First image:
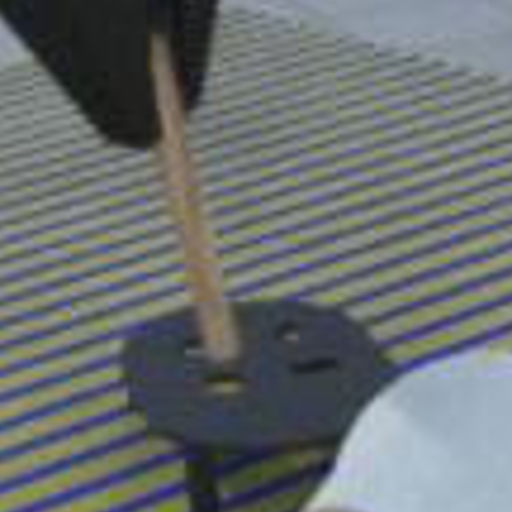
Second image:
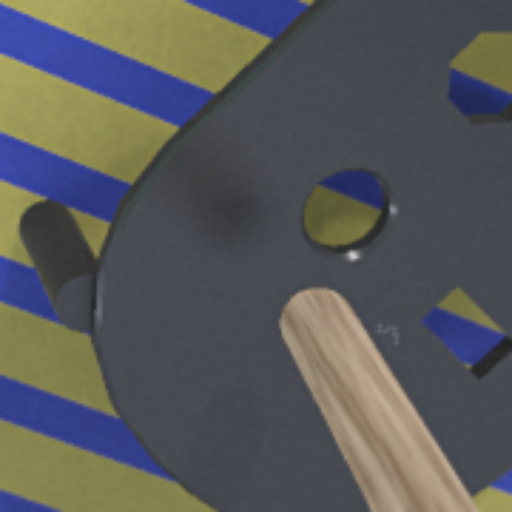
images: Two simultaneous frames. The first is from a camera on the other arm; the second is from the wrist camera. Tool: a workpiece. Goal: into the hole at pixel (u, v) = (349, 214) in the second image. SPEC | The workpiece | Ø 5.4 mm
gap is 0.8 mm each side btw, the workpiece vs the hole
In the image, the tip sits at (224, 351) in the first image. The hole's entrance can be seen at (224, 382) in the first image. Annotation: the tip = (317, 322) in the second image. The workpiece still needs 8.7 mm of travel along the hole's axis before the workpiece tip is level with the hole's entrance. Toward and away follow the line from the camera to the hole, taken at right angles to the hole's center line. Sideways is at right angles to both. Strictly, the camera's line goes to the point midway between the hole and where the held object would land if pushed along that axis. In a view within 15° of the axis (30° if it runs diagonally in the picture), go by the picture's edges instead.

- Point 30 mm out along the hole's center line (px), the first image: (210, 207)
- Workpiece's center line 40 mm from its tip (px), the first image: (164, 116)
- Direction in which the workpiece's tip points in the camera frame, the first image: [0.23, 0.80, 0.55]
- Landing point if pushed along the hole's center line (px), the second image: (274, 266)
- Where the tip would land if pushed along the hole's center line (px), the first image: (228, 401)

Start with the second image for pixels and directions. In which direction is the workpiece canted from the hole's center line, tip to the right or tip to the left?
Right

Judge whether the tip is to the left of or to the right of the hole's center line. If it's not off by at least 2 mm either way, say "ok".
Left

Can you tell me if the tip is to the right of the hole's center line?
No

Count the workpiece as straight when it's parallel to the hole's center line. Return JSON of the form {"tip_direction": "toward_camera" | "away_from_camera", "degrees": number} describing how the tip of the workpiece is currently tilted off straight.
{"tip_direction": "away_from_camera", "degrees": 9}
